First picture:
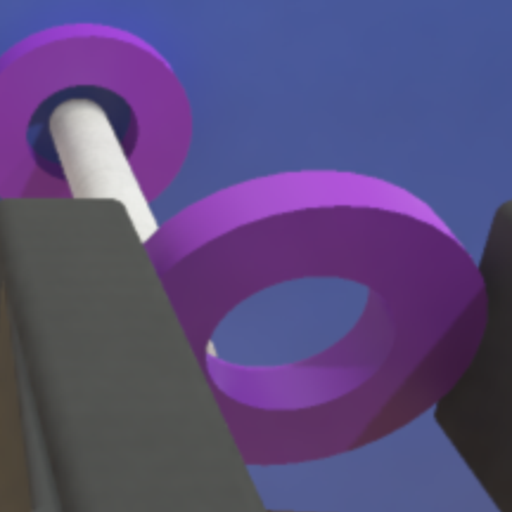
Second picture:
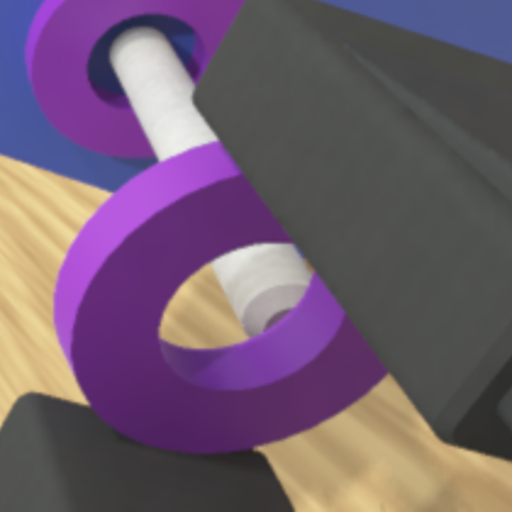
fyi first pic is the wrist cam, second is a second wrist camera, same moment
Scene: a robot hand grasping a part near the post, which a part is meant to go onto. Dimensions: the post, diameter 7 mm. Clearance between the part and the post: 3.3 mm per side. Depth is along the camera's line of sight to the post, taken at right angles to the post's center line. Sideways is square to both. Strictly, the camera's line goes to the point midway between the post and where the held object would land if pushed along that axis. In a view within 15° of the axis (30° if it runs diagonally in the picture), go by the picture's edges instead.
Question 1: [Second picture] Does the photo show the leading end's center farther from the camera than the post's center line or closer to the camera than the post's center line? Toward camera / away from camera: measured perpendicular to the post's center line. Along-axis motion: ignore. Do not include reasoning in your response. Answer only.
Closer

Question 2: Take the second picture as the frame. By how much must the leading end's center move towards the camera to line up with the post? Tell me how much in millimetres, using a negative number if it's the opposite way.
-11

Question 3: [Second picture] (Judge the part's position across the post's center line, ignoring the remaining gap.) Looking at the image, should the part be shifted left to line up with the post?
No

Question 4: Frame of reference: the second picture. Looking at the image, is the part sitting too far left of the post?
Yes

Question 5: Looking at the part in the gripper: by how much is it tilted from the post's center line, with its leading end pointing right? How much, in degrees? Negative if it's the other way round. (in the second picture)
-7
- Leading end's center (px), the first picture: (277, 304)
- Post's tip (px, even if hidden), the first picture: (179, 374)
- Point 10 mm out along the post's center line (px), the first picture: (218, 469)
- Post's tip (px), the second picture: (292, 328)
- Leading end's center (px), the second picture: (225, 279)
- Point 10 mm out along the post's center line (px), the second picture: (349, 432)
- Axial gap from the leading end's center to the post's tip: 4 mm
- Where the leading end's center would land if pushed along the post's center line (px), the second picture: (207, 244)
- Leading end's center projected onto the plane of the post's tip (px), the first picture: (259, 273)

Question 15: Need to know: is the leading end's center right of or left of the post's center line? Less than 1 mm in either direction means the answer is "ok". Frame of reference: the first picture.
Right

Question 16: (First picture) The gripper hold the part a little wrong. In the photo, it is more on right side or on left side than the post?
Right side
